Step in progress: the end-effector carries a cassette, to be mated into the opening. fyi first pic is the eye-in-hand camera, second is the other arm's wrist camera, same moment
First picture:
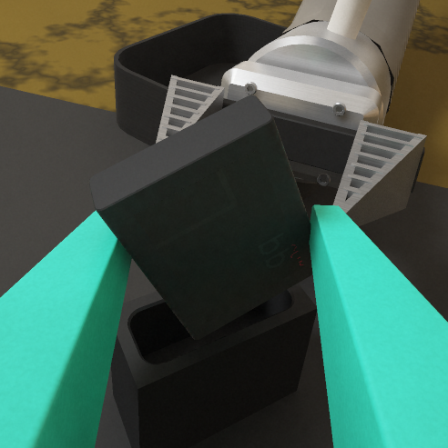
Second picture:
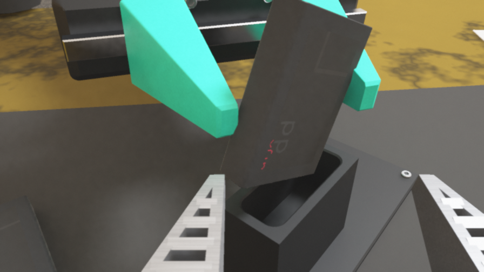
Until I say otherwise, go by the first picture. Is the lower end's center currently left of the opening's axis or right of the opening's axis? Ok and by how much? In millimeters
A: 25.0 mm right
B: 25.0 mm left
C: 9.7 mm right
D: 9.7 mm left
C
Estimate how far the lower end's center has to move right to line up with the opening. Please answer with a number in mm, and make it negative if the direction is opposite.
-9.7
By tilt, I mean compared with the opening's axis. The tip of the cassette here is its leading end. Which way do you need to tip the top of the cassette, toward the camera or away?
away
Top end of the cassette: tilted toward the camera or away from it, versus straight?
Toward
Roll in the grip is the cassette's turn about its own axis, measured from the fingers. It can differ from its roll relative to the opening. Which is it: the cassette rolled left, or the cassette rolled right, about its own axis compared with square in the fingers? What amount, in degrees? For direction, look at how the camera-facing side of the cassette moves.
23° right
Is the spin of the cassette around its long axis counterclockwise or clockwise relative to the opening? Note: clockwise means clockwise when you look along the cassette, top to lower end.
Clockwise
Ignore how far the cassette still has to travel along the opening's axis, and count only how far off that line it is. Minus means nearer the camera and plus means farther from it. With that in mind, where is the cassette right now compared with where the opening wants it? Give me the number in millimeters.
+2.0 mm
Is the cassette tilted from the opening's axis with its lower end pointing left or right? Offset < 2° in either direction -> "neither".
Right
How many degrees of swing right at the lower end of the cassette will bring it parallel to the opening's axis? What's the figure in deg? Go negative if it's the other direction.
-21
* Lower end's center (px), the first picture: (253, 287)
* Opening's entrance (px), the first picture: (214, 308)
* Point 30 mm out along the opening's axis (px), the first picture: (222, 226)
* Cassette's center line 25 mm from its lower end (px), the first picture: (223, 231)
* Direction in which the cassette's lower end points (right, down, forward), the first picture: [0.30, 0.73, 0.61]
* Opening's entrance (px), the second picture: (294, 180)
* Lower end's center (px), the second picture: (270, 172)
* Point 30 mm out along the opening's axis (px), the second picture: (300, 107)
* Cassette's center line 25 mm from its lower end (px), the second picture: (296, 101)
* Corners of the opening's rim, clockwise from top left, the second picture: (235, 204), (307, 142), (344, 158), (276, 229)
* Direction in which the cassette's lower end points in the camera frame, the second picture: [-0.29, 0.90, 0.32]
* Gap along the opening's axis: 7.9 mm
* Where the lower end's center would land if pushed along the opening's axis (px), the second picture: (270, 189)
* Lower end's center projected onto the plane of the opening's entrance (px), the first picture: (250, 307)
